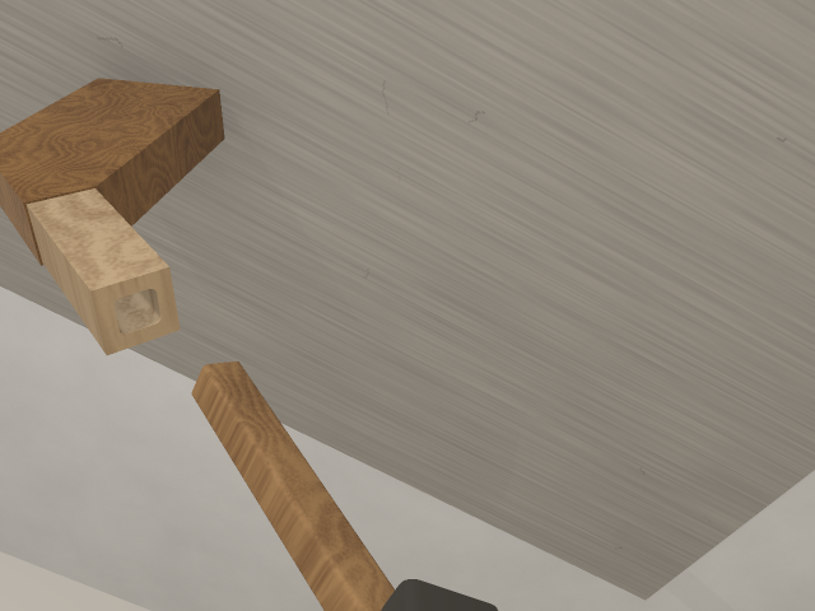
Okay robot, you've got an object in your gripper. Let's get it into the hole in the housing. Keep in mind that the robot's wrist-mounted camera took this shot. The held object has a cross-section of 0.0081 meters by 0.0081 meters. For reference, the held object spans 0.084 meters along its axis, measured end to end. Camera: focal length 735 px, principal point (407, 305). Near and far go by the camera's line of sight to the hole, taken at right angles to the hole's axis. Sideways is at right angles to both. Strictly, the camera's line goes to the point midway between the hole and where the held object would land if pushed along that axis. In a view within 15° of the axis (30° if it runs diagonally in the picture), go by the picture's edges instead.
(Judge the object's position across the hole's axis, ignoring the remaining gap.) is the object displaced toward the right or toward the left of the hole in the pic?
toward the right

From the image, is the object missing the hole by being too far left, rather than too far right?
No

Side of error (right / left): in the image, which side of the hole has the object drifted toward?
Right

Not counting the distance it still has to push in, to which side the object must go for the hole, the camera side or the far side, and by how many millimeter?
To the camera side, 1.7 mm.

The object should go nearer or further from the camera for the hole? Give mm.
Nearer, 1.7 mm.

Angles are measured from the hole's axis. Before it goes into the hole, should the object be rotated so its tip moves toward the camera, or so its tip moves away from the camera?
It should be rotated so its tip moves away from the camera.

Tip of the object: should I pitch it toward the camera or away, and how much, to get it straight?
Away, 11°

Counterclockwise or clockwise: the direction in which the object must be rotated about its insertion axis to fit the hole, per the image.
counterclockwise

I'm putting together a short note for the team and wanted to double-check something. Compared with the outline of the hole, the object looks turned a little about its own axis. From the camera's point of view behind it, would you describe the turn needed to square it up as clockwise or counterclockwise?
Counterclockwise

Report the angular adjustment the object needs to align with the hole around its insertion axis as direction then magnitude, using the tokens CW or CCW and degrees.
CCW 21
